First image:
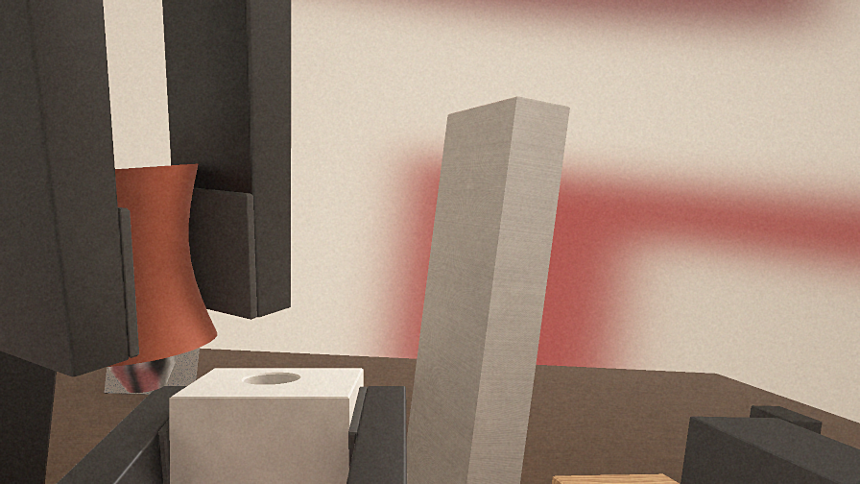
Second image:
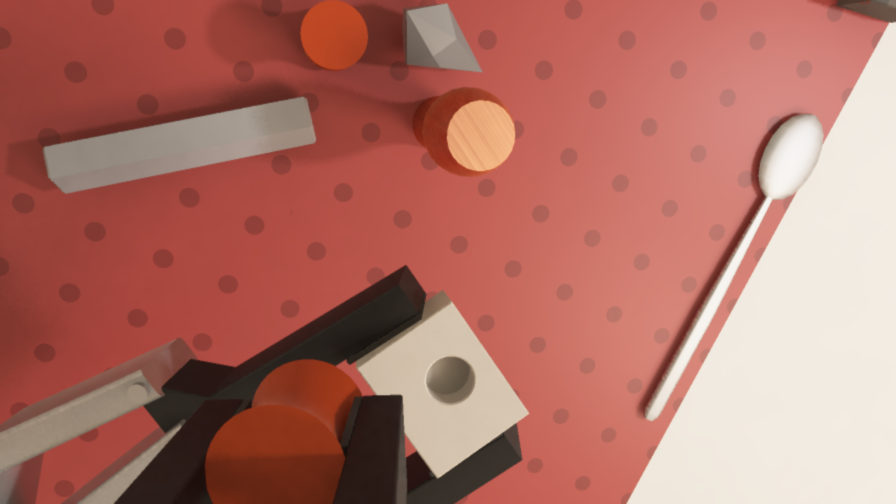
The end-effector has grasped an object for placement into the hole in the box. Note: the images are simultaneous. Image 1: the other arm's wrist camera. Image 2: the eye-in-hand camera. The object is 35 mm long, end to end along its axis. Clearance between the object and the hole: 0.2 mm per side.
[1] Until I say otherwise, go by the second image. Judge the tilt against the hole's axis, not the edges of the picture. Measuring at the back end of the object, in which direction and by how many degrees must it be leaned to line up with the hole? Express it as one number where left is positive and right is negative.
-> -7°
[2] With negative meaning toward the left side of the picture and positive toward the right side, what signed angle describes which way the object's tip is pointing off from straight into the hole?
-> +7°
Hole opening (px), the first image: [271, 378]
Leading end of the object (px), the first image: [146, 386]
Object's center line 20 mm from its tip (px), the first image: [130, 263]
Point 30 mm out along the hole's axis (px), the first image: [270, 225]
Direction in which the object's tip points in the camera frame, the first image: [0.07, 0.99, 0.13]
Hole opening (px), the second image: [450, 380]
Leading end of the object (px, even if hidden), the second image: [315, 404]
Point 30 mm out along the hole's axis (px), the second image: [471, 427]
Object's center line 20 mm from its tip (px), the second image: [295, 440]
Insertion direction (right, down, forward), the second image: [-0.13, -0.11, 0.99]
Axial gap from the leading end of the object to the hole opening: 4.3 mm
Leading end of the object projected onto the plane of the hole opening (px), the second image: [316, 398]
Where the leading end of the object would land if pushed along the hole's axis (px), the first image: [147, 413]
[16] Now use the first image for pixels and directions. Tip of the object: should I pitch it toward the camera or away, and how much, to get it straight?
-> Toward, 5°
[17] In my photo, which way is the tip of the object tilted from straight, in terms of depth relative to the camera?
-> Away from the camera
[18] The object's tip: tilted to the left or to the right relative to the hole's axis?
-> Right
